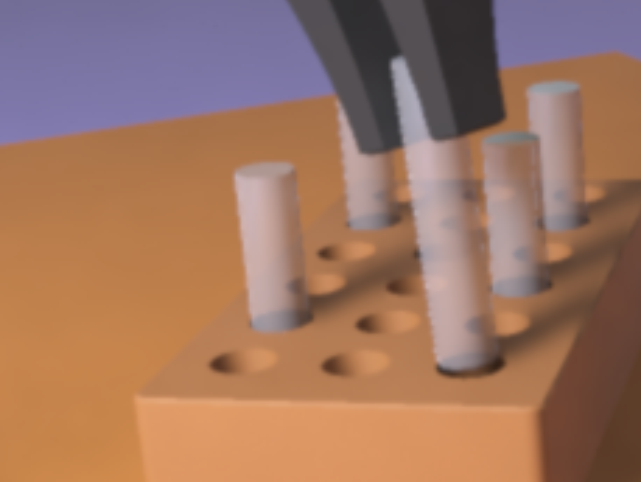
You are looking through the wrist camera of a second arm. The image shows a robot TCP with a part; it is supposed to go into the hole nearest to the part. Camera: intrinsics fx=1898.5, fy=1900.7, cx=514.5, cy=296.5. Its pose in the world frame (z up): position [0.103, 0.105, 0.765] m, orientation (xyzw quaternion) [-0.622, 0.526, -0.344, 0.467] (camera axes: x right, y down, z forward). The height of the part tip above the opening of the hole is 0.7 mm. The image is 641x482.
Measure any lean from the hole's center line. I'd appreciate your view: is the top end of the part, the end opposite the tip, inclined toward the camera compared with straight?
No

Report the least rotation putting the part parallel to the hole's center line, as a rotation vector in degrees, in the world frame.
[5, -3, 0]

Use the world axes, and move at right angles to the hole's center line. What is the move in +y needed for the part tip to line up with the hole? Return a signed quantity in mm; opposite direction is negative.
-0.6

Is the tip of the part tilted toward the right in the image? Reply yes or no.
yes

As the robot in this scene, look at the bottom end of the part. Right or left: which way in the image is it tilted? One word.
right

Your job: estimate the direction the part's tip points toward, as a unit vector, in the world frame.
[-0.06, -0.09, -0.99]
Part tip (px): [468, 360]
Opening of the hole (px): [470, 365]
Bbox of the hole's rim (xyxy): [435, 352, 506, 379]
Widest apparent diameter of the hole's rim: 71 px
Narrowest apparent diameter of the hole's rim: 26 px
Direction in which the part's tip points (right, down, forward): [0.13, 0.96, 0.26]
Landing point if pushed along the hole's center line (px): [468, 363]
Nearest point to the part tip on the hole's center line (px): [470, 362]
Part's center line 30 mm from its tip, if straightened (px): [456, 203]
